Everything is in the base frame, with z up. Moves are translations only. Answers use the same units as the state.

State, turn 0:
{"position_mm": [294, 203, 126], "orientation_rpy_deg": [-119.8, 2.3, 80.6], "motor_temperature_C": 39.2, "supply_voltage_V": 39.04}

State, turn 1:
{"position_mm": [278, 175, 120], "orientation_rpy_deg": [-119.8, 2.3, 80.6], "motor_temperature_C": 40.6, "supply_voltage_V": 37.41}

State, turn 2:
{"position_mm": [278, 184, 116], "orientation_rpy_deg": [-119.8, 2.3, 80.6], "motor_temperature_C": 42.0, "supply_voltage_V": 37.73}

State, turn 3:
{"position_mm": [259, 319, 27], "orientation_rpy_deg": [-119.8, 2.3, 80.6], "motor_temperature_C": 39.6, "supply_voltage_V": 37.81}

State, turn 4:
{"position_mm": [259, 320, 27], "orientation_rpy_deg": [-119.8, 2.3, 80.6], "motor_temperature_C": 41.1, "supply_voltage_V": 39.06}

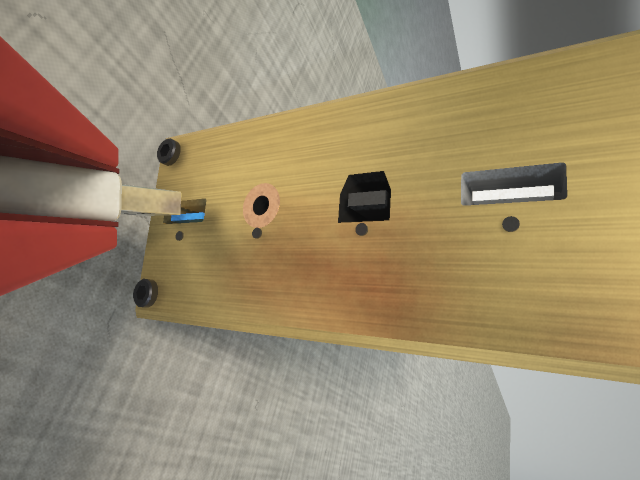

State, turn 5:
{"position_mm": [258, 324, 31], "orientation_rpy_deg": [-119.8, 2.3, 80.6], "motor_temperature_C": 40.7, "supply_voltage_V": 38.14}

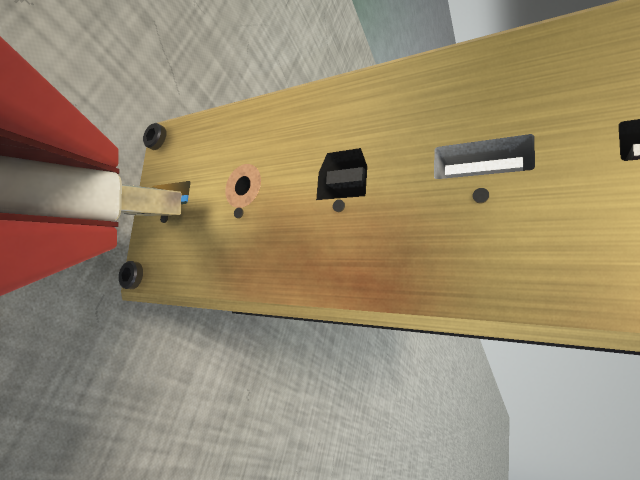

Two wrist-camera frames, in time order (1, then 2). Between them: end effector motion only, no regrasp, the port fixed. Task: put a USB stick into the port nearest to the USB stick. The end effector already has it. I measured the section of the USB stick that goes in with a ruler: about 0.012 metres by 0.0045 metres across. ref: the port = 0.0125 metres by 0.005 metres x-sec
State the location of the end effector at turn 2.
[278, 184, 116]

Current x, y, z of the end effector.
[258, 324, 31]
